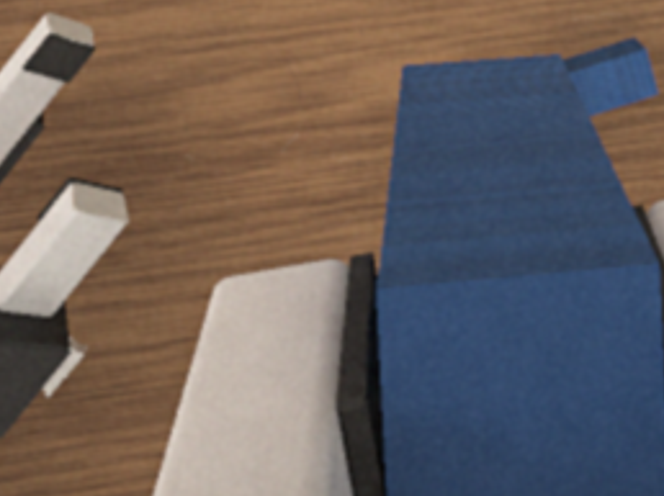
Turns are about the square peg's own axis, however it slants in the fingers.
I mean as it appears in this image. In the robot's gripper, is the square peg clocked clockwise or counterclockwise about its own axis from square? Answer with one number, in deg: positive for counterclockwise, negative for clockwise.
-5

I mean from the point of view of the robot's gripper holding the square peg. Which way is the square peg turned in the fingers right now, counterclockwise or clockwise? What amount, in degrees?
5 deg clockwise
